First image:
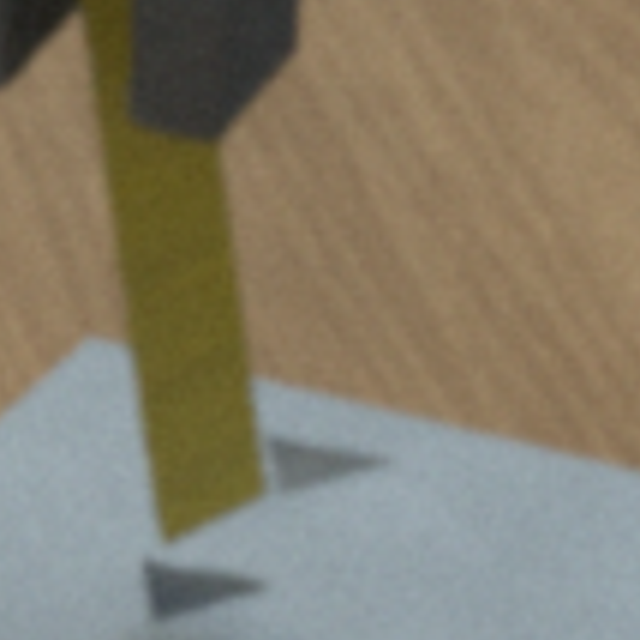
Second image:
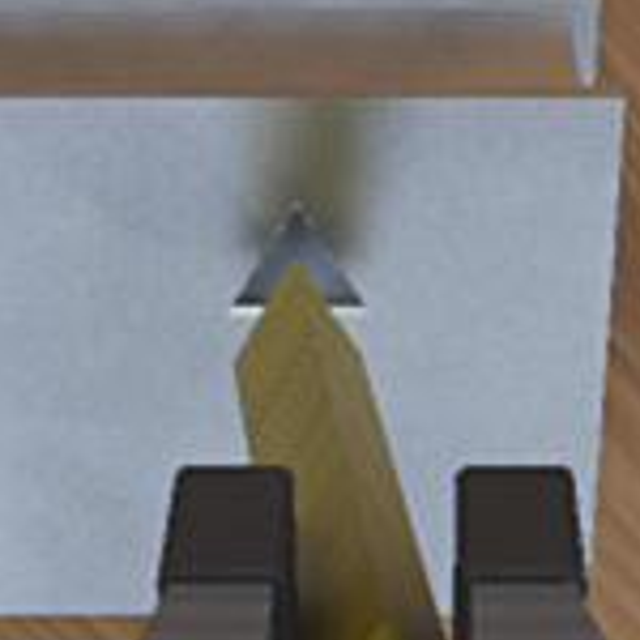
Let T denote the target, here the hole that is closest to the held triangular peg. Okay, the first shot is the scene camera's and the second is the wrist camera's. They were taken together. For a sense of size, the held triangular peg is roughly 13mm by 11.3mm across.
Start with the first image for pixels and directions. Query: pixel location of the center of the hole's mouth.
[188, 585]

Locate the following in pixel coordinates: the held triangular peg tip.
[193, 511]

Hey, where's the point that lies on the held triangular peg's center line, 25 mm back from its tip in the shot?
[162, 292]

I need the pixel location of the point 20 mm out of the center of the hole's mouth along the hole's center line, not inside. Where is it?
[196, 404]

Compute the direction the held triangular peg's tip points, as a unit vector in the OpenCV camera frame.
[0.17, 0.87, 0.47]

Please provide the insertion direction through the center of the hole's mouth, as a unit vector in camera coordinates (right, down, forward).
[0.00, 0.91, 0.41]

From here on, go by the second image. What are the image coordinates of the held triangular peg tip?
[295, 322]

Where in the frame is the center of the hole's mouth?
[297, 277]

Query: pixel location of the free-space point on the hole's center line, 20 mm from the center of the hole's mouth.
[295, 389]

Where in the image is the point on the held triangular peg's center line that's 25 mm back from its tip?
[323, 439]

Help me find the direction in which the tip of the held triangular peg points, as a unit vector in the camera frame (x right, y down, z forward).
[-0.17, -0.39, 0.90]

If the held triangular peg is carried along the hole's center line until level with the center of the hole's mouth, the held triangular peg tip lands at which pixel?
[296, 277]

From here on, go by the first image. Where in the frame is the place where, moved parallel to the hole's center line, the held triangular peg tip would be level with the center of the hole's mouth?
[189, 586]

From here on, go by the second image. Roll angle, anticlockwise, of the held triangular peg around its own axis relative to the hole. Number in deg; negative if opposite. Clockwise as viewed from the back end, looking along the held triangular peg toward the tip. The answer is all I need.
1

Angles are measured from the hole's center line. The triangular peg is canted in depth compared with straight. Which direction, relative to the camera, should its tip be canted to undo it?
Toward the camera

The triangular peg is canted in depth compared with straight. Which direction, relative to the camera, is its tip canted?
Away from the camera

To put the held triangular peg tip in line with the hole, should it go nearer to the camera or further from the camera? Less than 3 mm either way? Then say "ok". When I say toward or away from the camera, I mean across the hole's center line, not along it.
ok

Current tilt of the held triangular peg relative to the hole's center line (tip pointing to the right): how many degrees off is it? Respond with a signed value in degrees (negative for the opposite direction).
-6

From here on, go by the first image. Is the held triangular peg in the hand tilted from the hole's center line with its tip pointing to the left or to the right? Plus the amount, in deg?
right, 9 degrees

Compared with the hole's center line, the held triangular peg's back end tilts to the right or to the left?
left
